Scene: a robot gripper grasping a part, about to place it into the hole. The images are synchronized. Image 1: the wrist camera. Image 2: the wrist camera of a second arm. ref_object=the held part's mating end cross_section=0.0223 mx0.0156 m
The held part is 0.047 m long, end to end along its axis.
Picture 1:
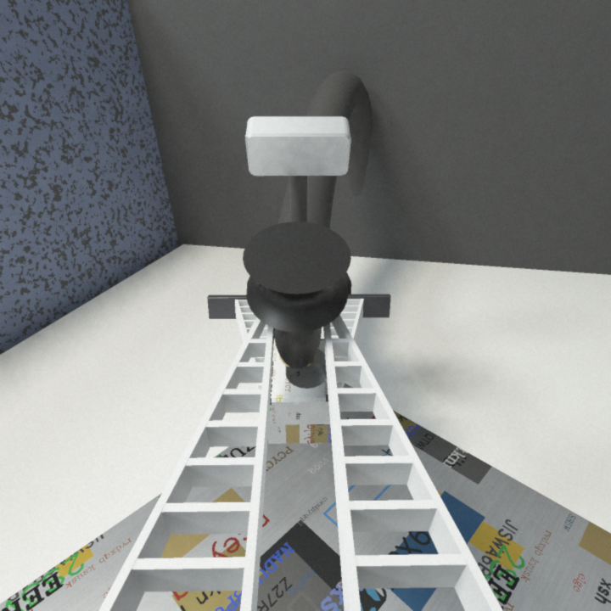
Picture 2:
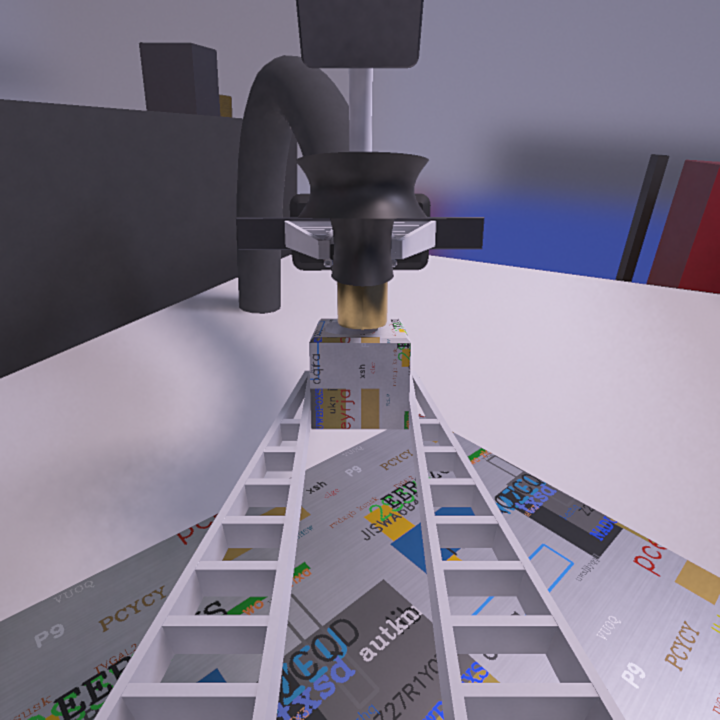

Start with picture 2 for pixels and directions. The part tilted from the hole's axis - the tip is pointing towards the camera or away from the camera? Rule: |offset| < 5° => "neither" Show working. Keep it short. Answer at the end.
If it were straight, the part would be seen about 80° from end-on
It's seen about 78° from end-on
Its tail end leans 80 - 78 = 2° towards the camera, so its tip points away from the camera
=> neither
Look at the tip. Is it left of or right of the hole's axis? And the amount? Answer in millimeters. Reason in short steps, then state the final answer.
Tip at (362, 321), hole at (351, 327)
Gap along the axis ≈ 3.0 mm
Pushed straight in, it lands at (362, 330)
Its miss has a component of 11.0 px right
Scale that way ≈ 3.08 px/mm
Offset = 11.0 / 3.08 = 3.6 mm
=> right, 3.6 mm
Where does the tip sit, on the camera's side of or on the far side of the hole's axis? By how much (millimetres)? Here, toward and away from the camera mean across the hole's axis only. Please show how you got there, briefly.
Picture 2: tip at (362, 321), hole at (351, 327)
Picture 1: tip at (297, 350), hole at (306, 366)
Let g be the gap along the axis, d the offset away from picture 2's camera, and s the offset to the right in picture 2
s ≈ 3.6 mm
In picture 2 it looks 1.8 mm out along the axis: 0.98 g + 0.19 d = 1.8
In picture 1 it looks 6.4 mm out along the axis: 0.69 g - 0.73 d - 0.02 s = 6.4
Solving: g = 3.0 mm, d = -6.0 mm
=> camera's side, 6.0 mm
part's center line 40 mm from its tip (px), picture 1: (297, 269)
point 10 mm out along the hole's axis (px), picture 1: (306, 348)
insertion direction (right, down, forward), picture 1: [0.00, 0.78, 0.62]
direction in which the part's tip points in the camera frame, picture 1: [-0.01, 0.80, 0.59]
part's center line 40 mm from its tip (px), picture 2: (362, 188)
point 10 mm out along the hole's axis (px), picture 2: (351, 297)
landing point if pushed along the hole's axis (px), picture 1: (297, 355)
